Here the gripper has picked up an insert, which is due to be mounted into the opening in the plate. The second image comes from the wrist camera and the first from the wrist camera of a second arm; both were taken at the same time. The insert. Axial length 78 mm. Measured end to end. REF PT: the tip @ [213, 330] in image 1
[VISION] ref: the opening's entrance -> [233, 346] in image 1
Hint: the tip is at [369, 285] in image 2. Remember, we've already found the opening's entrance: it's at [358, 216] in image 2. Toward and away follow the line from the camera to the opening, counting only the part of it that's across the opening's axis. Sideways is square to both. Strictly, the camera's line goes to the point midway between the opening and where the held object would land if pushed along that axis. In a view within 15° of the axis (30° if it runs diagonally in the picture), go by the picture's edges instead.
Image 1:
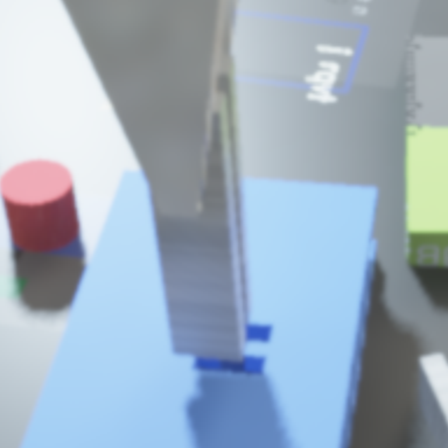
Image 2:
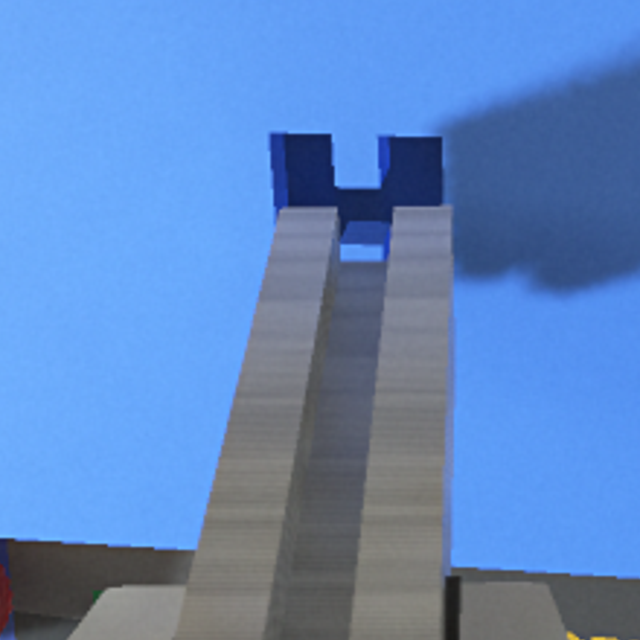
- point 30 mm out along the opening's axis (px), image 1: [225, 252]
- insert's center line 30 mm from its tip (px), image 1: [203, 245]
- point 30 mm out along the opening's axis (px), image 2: [292, 360]
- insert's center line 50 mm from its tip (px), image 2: [334, 578]
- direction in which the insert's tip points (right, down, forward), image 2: [0.03, -0.48, 0.87]
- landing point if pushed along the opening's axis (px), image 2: [382, 253]
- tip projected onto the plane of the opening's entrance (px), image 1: [215, 352]
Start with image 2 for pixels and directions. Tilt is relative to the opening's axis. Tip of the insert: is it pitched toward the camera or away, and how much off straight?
Away, 4°
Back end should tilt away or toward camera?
away
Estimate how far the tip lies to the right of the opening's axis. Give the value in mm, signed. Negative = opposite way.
4
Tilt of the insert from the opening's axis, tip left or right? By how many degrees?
left, 6°
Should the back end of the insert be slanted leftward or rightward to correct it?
It should be slanted leftward.
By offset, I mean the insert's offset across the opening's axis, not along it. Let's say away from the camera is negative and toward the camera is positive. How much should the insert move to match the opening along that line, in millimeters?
+3 mm
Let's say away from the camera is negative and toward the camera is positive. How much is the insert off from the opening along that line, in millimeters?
-3 mm
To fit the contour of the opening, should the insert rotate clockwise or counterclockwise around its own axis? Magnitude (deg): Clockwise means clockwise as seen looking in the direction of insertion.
0°
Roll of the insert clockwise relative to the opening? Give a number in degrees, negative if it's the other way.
0
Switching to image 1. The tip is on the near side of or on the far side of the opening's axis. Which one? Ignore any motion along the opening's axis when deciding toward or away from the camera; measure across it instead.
near side
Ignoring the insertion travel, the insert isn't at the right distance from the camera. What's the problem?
It's too close to the camera.
